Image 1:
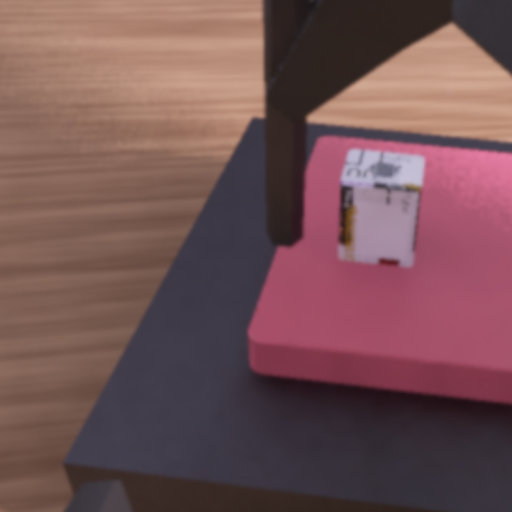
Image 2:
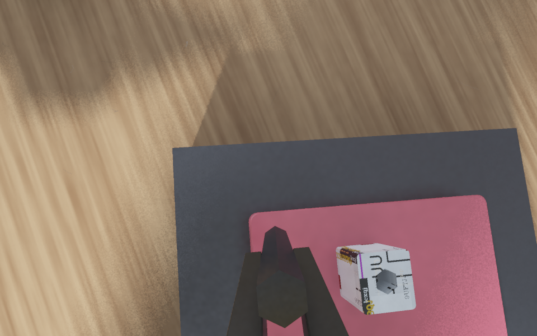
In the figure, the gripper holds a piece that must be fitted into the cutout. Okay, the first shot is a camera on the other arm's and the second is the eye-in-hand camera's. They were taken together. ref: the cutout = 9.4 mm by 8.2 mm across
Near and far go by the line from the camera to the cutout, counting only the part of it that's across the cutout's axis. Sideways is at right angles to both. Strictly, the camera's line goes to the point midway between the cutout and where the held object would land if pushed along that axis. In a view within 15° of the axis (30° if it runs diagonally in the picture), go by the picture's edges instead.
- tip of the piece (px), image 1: (284, 235)
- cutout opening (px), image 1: (383, 169)
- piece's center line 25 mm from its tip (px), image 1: (285, 146)
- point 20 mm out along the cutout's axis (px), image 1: (388, 102)
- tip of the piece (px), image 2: (276, 238)
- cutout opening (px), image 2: (386, 281)
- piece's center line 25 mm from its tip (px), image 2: (277, 250)
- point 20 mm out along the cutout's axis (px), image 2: (416, 294)
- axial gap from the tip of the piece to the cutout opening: 2.6 mm
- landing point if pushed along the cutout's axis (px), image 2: (275, 237)
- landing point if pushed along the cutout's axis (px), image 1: (285, 244)
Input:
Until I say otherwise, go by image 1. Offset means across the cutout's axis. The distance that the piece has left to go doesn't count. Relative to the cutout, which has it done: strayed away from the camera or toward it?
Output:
toward
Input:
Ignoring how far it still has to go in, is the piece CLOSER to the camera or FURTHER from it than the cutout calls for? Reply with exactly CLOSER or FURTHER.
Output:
CLOSER
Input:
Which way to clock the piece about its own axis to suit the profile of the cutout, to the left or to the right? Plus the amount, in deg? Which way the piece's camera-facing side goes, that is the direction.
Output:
1° left
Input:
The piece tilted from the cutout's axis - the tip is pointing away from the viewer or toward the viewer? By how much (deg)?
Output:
7° away
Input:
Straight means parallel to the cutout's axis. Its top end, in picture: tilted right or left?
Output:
right
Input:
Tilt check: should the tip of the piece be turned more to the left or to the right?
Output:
right
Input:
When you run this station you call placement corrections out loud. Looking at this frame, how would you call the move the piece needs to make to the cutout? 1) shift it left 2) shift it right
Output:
2
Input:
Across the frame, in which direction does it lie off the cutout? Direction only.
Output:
left
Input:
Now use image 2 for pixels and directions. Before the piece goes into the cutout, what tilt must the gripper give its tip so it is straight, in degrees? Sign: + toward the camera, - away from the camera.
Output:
+5°
